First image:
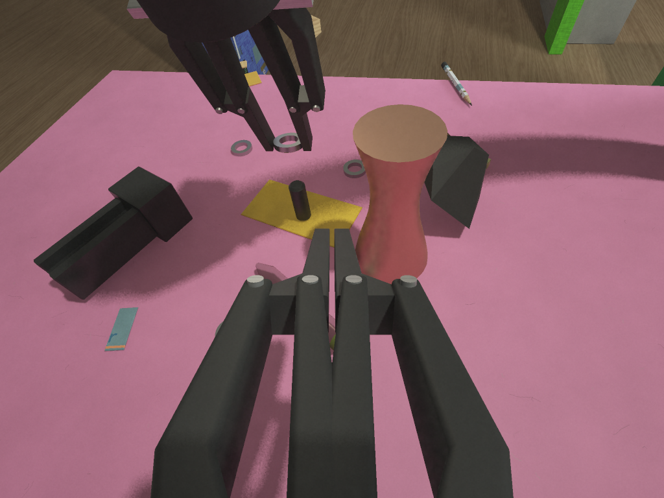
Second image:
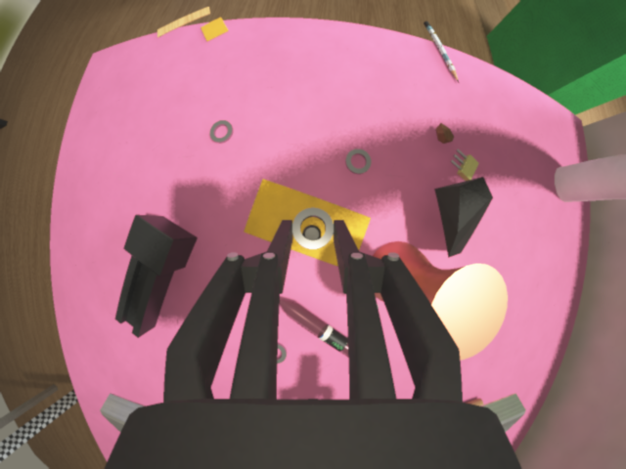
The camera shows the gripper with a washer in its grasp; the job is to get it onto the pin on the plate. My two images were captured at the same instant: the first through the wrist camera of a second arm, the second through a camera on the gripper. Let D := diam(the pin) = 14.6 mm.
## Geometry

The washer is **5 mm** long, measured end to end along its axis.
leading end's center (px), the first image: (289, 145)
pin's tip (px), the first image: (296, 184)
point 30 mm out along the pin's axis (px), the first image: (289, 157)
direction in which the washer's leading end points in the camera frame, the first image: [0.07, 0.72, 0.69]
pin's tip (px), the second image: (311, 234)
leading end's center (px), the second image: (312, 229)
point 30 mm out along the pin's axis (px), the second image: (312, 236)
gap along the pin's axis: 38 mm
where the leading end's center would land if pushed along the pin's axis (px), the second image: (312, 228)
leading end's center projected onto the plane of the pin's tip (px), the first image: (297, 180)
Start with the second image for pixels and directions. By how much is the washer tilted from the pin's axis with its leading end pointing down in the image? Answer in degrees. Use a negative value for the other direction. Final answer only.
10
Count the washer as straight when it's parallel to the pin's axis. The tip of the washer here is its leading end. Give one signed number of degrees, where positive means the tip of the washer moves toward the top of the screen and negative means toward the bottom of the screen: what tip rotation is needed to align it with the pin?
10
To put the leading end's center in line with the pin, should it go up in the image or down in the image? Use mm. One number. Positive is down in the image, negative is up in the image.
4
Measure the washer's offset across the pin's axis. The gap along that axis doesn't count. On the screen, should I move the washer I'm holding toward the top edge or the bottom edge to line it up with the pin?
bottom
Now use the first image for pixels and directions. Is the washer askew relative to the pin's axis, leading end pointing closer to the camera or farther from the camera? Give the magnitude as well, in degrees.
closer, 9 degrees
